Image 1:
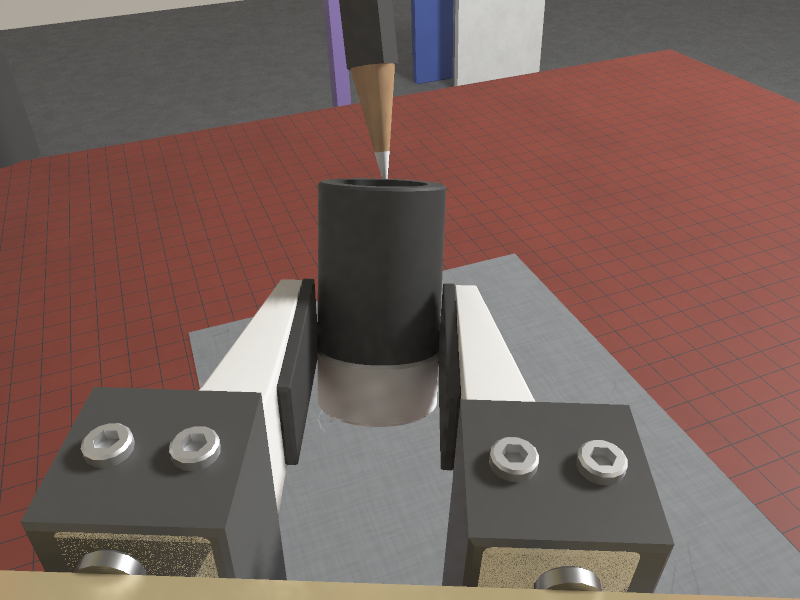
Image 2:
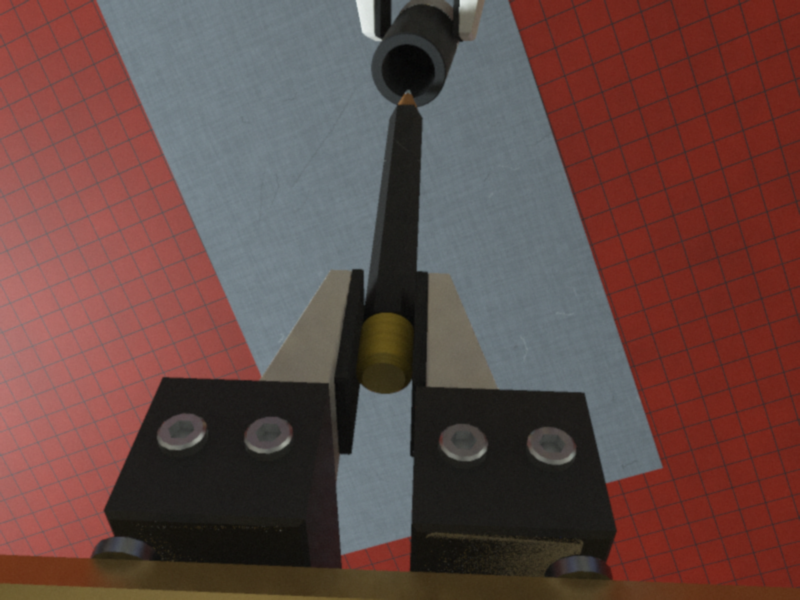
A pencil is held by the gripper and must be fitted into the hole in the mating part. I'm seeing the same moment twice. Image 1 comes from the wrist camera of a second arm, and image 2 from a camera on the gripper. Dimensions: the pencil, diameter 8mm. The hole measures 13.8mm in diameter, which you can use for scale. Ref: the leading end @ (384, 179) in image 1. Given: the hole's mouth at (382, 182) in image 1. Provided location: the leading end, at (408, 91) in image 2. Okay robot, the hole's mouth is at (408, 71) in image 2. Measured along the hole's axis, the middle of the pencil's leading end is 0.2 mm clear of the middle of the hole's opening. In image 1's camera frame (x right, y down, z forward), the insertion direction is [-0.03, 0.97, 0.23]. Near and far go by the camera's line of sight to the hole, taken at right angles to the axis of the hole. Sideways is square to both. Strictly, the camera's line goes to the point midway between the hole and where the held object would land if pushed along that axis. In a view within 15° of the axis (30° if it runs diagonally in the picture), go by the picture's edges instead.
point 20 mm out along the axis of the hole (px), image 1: (385, 43)
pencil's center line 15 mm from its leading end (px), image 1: (374, 80)
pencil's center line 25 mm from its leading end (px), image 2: (404, 132)
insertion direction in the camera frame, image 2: [0.17, -0.60, 0.78]
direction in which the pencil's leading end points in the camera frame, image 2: [0.04, -0.61, 0.79]
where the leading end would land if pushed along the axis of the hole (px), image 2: (408, 91)
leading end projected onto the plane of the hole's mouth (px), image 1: (384, 180)

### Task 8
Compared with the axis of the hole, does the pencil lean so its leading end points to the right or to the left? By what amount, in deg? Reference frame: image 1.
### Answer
8° right

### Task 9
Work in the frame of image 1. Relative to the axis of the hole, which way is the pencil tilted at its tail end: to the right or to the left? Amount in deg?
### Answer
8° left

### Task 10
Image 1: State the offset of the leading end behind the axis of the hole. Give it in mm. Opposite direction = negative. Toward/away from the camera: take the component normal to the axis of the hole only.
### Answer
5

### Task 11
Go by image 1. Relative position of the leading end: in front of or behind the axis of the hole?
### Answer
behind

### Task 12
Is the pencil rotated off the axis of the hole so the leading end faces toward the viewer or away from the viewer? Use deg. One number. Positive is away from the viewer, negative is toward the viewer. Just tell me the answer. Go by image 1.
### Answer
-1
